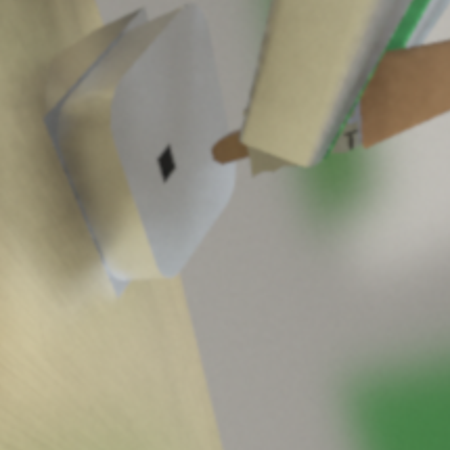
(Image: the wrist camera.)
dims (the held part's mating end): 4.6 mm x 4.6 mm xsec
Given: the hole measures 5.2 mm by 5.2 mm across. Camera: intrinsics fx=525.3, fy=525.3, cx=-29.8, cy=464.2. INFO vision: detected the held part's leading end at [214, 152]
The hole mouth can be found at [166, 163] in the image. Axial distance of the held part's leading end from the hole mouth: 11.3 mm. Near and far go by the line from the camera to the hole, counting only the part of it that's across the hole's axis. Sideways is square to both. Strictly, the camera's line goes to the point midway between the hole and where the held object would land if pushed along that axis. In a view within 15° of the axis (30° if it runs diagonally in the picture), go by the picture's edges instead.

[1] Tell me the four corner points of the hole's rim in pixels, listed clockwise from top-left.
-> [169, 144], [175, 167], [164, 182], [157, 159]
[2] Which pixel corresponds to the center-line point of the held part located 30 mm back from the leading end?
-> [400, 92]
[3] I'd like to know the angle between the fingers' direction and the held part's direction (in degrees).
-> 56°
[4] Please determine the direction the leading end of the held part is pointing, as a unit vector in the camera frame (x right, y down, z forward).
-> [-0.57, -0.17, 0.81]
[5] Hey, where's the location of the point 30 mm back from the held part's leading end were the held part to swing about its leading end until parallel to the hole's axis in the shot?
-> [403, 111]
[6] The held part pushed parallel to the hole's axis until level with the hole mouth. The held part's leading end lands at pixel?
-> [162, 163]
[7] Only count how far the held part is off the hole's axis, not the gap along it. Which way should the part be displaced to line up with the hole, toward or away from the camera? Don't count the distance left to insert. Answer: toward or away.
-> away
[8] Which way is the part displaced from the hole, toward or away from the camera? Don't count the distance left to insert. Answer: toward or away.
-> toward
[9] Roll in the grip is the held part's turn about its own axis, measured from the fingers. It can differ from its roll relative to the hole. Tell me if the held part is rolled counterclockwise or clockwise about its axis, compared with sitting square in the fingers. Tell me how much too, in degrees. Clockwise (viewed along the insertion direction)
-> Can't tell exactly from this view: somewhere between 22° clockwise and 15° counterclockwise. I'd look again from closer, or from another side.
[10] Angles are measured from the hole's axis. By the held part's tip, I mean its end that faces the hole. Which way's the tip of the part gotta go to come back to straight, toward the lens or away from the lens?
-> Toward
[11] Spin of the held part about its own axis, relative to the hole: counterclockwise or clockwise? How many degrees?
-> Can't tell exactly from this view: somewhere between 24° clockwise and 13° counterclockwise. I'd look again from closer, or from another side.
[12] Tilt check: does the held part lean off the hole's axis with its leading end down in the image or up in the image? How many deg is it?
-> Down, 5°
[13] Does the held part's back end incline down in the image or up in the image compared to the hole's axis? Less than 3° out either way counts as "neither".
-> Up
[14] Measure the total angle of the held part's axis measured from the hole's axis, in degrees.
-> 7°
